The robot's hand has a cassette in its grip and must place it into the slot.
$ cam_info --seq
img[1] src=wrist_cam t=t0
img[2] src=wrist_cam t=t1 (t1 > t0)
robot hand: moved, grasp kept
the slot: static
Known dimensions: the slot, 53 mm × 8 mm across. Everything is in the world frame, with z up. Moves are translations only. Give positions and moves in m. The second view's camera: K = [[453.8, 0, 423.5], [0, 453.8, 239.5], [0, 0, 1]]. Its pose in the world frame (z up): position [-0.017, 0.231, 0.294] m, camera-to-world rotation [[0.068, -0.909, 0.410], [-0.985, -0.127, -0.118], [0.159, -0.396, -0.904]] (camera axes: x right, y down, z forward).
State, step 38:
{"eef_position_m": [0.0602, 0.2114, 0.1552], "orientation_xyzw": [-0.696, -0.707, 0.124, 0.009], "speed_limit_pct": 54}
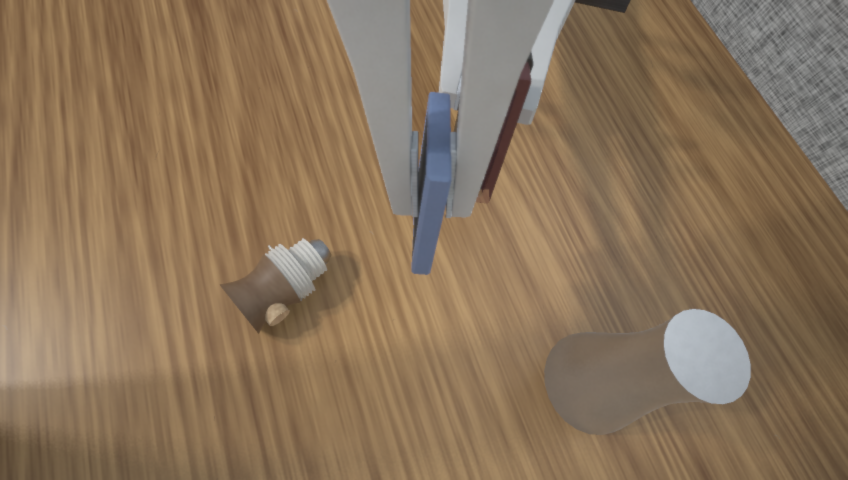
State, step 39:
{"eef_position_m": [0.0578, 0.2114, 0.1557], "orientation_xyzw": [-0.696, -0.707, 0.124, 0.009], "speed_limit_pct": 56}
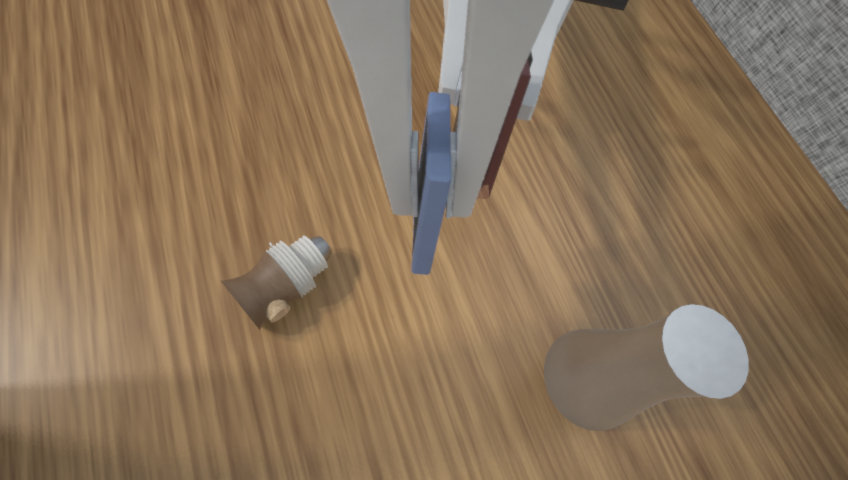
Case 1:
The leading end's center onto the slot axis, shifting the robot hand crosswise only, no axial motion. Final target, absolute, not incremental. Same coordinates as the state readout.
[0.0587, 0.1914, 0.1600]

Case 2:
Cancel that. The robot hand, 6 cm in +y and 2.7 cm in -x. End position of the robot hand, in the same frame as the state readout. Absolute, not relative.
[0.0308, 0.2714, 0.1557]
